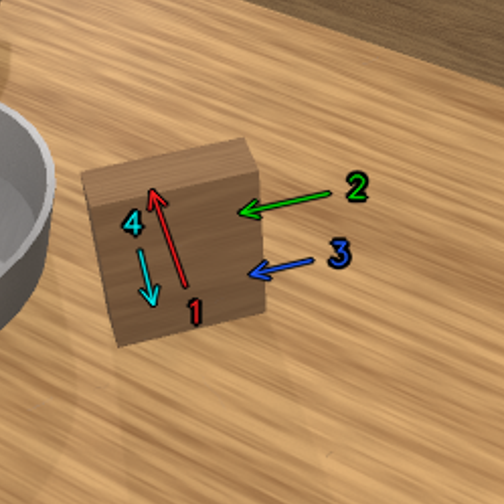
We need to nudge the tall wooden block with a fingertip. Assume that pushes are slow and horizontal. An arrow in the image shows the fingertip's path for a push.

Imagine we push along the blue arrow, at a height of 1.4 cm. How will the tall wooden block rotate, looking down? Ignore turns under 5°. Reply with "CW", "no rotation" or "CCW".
no rotation
